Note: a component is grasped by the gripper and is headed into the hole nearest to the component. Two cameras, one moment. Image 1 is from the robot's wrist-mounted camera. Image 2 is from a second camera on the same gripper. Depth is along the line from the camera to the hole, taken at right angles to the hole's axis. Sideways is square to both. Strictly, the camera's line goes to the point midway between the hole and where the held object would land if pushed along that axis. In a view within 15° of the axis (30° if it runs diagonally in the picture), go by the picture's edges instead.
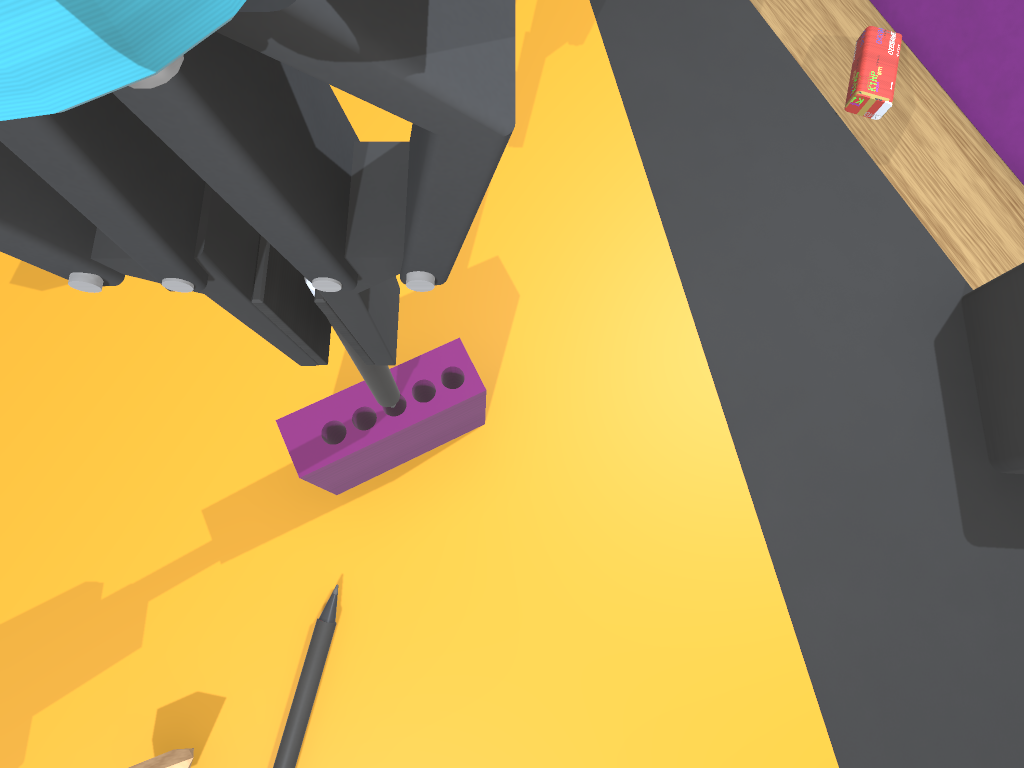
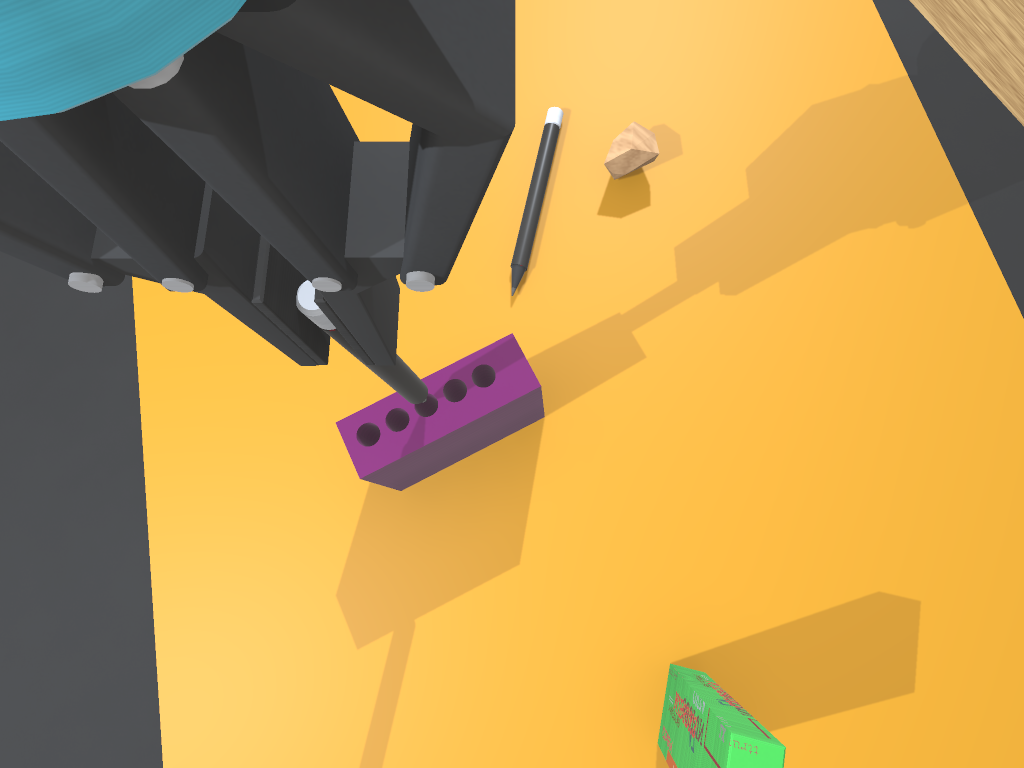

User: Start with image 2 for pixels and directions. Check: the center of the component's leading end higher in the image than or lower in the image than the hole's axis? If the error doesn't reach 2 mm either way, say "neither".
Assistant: neither
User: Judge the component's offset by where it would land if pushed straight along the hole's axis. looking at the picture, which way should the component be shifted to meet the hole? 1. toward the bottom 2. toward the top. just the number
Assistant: 1
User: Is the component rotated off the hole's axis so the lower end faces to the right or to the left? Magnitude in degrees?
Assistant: 0°
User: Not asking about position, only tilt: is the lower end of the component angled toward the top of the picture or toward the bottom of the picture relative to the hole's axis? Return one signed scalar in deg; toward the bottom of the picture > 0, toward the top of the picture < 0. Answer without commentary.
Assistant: -1
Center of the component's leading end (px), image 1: (393, 406)
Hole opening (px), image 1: (394, 404)
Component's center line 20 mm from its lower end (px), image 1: (386, 392)
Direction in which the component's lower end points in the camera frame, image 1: [-0.05, 0.30, 0.95]
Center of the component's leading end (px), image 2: (425, 401)
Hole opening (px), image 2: (426, 405)
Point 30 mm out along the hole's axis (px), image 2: (407, 386)
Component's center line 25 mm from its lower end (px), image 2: (410, 386)
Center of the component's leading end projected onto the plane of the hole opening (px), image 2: (426, 401)
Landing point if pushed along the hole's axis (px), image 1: (394, 407)
